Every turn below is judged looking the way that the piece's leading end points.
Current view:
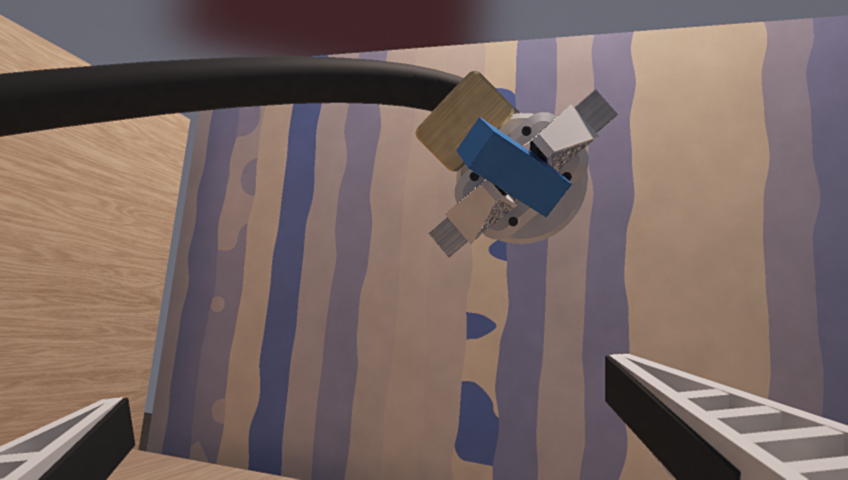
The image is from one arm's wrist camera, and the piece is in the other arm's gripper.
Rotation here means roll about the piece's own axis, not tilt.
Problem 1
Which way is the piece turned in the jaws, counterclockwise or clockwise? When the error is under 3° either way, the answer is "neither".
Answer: clockwise
